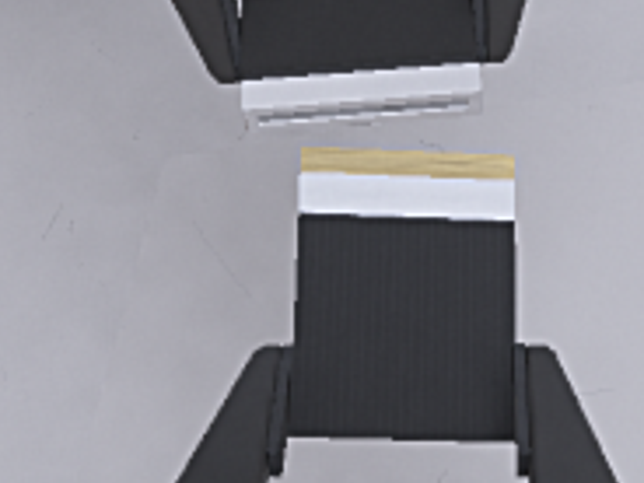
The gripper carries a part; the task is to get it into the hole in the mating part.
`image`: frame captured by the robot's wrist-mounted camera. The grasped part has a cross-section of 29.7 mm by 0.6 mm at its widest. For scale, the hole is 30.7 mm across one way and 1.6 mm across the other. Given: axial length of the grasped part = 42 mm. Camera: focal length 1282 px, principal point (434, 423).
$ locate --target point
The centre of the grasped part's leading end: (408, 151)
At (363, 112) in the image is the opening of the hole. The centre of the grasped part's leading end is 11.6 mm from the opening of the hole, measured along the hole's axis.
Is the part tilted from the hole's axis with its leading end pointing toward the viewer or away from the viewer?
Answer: Toward
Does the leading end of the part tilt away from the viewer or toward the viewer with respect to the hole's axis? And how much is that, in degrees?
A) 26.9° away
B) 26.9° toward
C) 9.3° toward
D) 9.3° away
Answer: C
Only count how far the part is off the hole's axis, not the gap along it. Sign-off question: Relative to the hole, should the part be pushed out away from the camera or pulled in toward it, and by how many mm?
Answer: Out away from the camera, 5 mm
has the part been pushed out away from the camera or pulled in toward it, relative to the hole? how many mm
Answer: pulled in toward the camera, 5 mm
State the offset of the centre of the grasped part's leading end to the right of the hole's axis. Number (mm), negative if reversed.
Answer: 6
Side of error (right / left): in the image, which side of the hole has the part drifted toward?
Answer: Right
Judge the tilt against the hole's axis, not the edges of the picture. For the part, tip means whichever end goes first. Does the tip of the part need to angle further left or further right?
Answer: Further left
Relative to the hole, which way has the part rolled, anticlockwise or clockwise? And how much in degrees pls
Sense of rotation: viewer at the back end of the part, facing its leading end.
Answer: Clockwise, 5.9°
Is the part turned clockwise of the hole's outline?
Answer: Yes.
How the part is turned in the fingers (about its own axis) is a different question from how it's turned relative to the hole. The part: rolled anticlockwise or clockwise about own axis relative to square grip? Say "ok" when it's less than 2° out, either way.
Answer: Clockwise
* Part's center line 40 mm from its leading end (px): (404, 426)
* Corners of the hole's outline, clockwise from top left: (258, 117), (467, 100), (467, 107), (259, 123)
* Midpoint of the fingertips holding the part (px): (404, 355)
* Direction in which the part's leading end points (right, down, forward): [0.01, -0.96, 0.29]
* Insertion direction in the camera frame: [-0.07, -0.90, 0.44]
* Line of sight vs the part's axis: 61.3°
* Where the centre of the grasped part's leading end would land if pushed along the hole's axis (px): (403, 86)
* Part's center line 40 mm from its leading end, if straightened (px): (427, 407)
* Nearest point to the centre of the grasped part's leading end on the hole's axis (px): (366, 176)
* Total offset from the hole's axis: 8 mm
